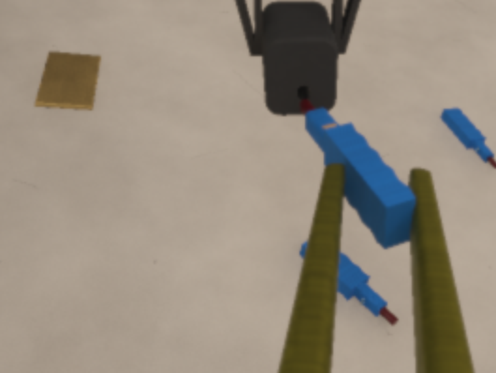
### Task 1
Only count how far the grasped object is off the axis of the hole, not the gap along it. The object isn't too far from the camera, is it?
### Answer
Yes, it is.
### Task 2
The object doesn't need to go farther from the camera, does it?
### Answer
No, it doesn't.
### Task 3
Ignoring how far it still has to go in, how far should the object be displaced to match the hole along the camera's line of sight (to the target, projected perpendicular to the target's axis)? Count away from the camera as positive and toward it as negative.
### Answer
-2 mm
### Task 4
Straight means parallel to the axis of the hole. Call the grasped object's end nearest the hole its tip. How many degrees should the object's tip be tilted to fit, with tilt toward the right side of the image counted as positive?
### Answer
17°
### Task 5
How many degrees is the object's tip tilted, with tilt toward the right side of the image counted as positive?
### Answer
-17°
